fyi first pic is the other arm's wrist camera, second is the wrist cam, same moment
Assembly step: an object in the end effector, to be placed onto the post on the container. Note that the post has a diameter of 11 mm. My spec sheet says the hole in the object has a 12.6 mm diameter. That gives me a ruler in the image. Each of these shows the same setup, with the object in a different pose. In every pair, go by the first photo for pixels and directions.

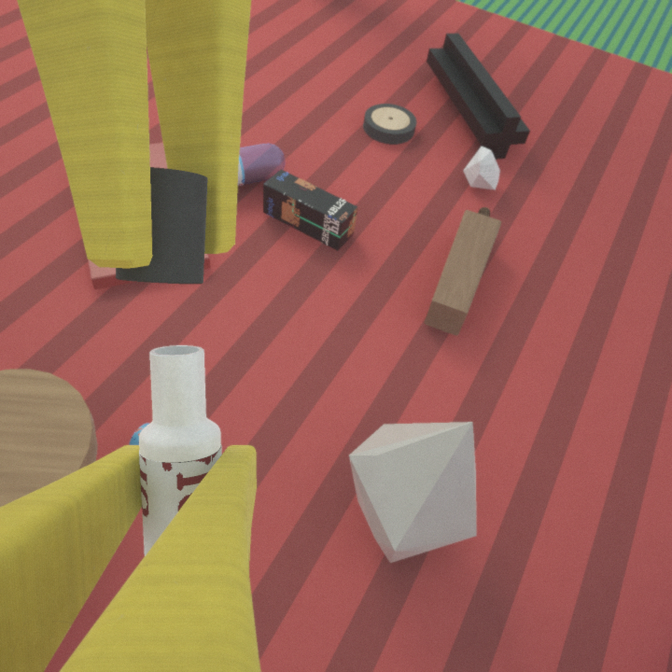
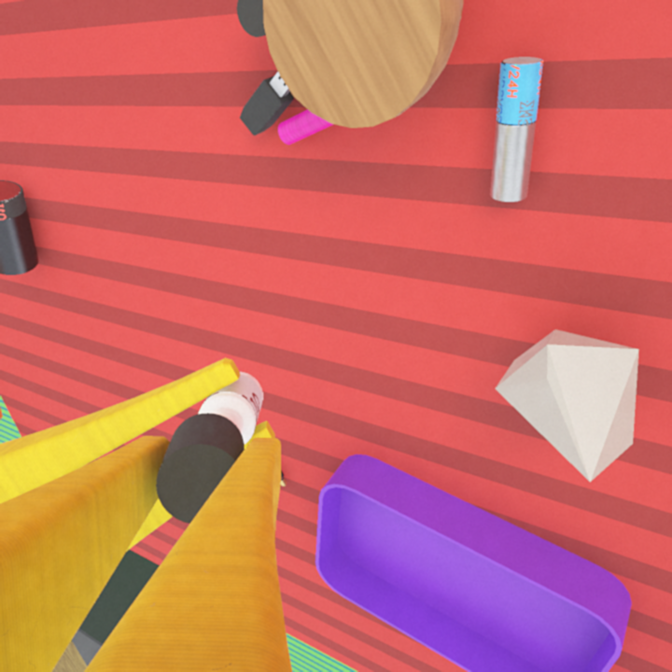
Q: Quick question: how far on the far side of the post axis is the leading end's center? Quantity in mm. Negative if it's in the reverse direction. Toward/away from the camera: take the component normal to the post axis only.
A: 2.7

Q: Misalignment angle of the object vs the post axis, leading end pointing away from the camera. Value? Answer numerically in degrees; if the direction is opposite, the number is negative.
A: -3

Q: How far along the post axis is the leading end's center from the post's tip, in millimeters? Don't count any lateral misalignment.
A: 14.2 mm

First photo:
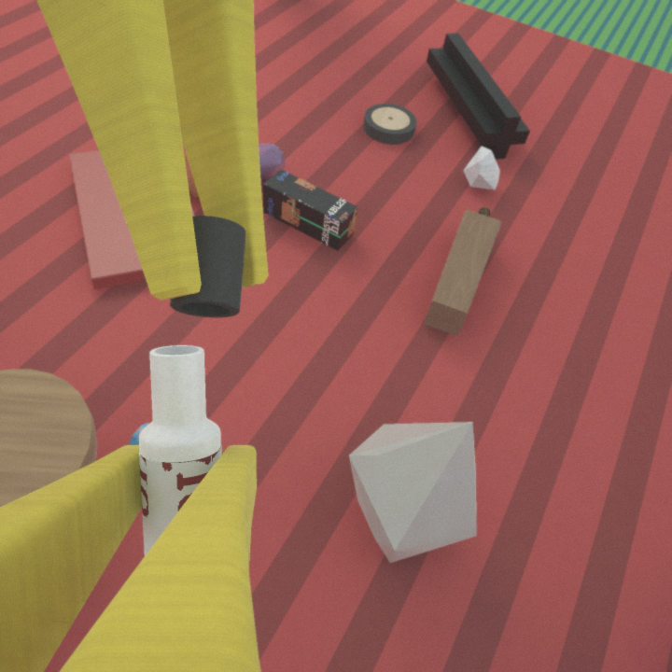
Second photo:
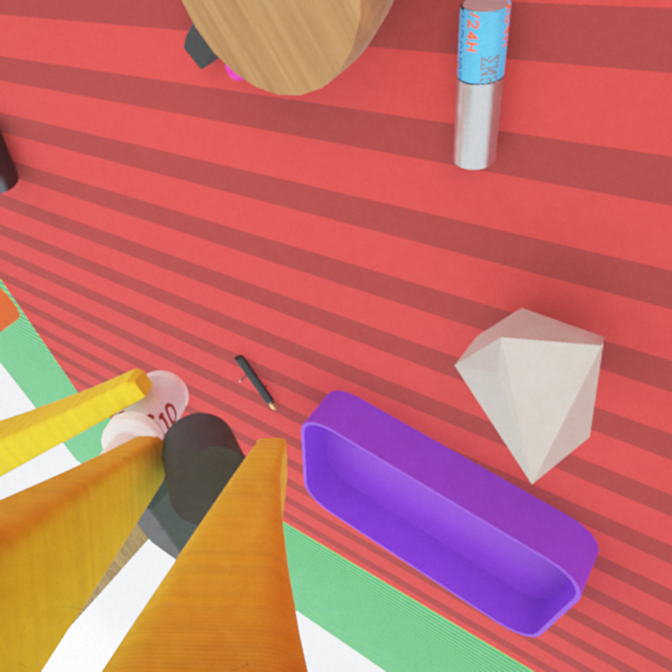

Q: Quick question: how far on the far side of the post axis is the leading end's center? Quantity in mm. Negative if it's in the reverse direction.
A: 28.4

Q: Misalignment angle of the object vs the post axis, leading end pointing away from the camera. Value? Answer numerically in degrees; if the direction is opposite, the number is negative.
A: -22

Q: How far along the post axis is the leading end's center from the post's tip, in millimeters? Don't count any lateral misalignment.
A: 4.6 mm

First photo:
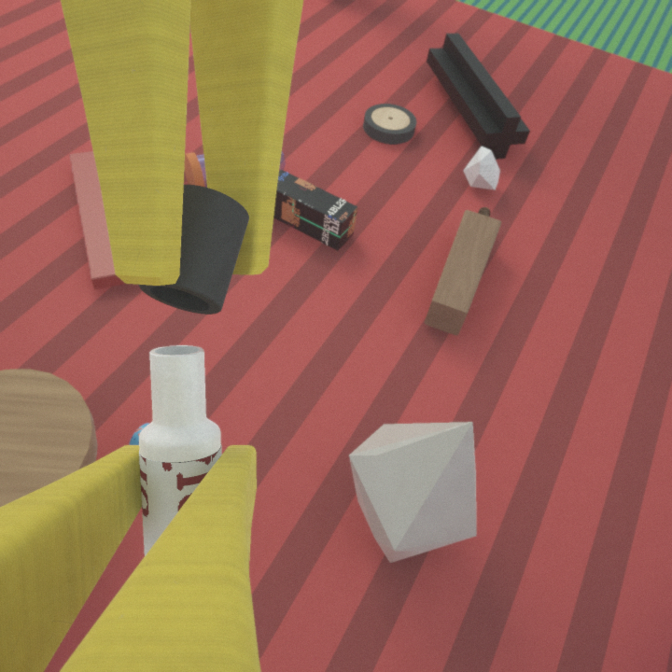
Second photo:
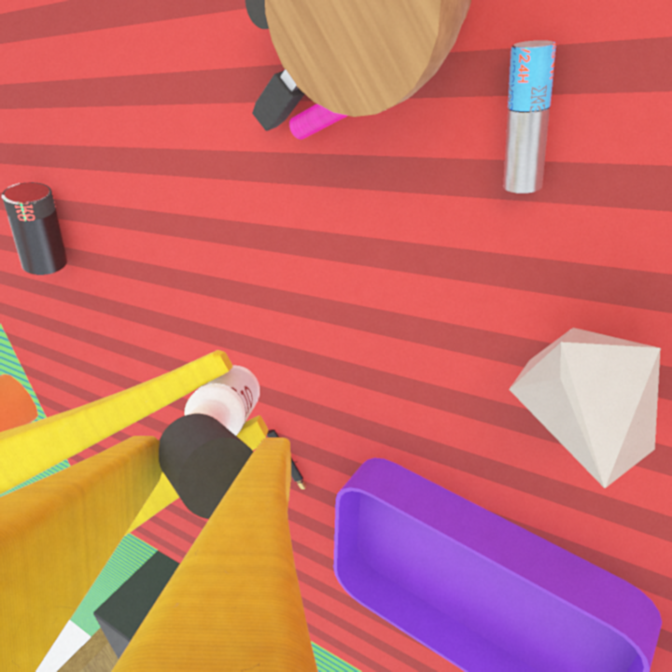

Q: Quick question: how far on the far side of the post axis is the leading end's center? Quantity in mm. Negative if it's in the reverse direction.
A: 1.1

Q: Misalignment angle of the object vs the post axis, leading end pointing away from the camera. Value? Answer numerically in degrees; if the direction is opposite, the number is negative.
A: -23

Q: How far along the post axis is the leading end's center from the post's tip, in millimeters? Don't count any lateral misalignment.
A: 10.6 mm

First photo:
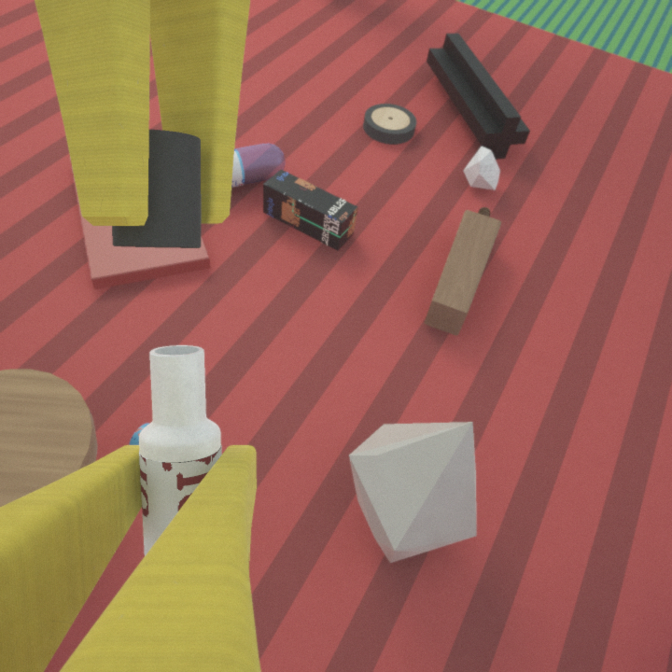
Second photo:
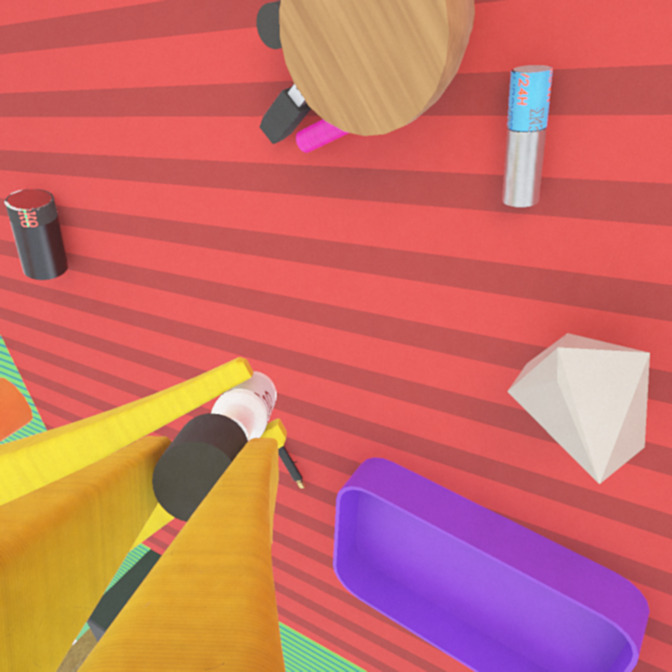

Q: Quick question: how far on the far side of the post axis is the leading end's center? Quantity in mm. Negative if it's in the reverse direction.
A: 2.9

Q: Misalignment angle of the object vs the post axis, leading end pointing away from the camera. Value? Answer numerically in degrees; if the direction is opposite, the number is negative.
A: -1

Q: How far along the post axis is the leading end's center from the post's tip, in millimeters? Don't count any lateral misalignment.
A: 21.2 mm

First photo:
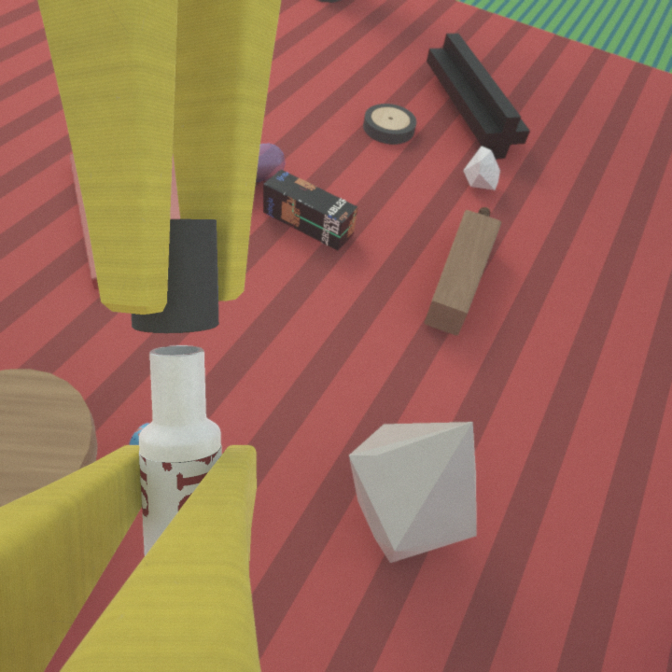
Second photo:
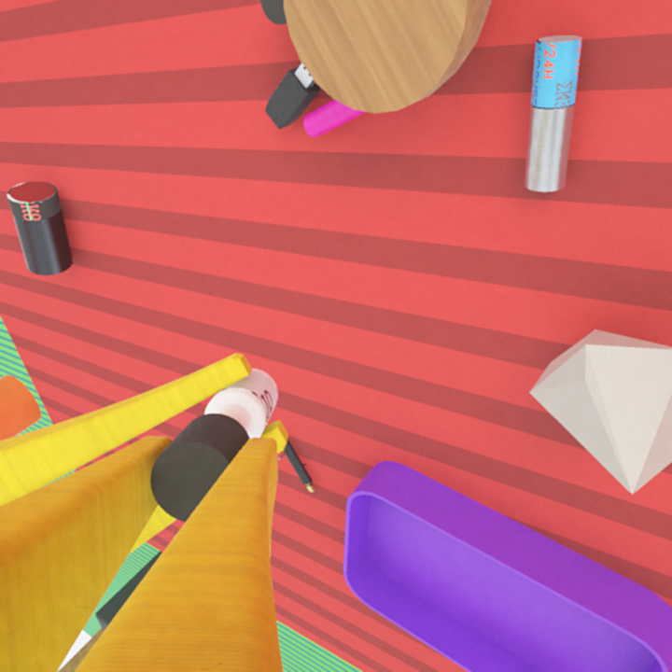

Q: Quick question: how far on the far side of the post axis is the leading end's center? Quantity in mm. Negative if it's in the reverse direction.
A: 0.0

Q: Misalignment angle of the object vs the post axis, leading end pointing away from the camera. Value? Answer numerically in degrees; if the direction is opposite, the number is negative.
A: 0

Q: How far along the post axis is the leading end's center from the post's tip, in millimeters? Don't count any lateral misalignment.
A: 5.1 mm

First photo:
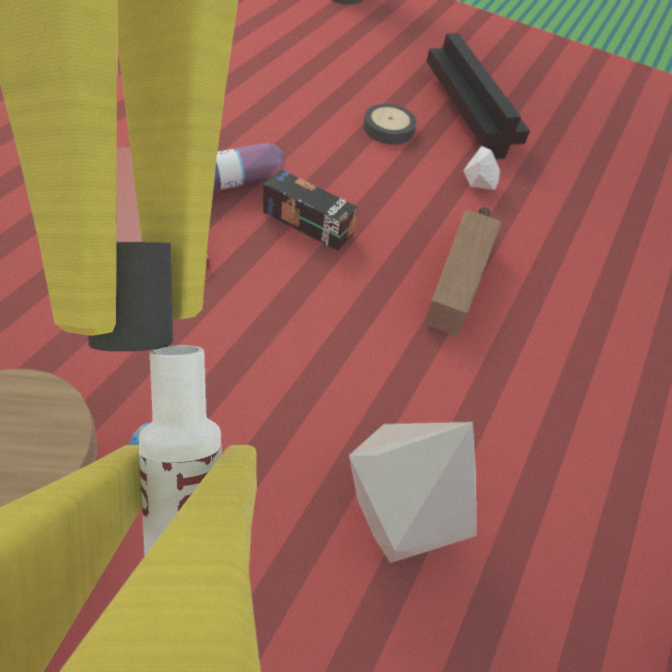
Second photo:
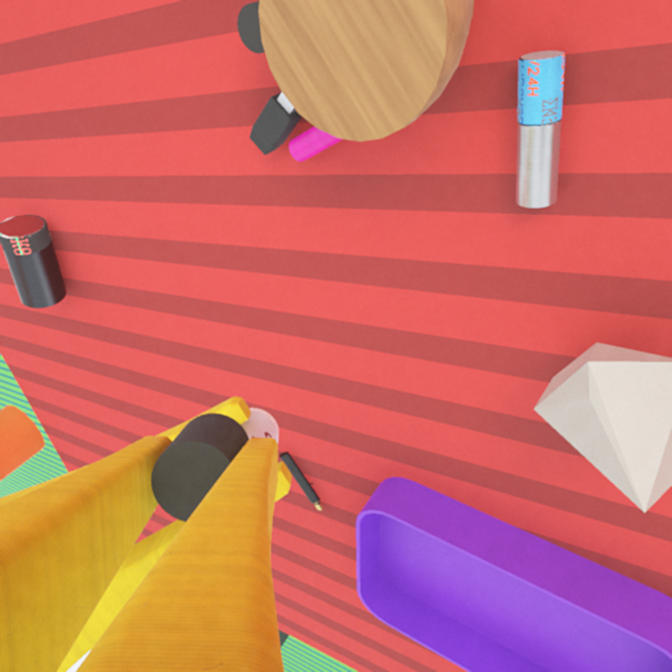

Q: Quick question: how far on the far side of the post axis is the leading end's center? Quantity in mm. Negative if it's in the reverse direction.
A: 7.7

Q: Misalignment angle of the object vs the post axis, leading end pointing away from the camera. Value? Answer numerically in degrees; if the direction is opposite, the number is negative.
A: -1

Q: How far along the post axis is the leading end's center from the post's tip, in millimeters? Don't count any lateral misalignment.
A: 0.3 mm
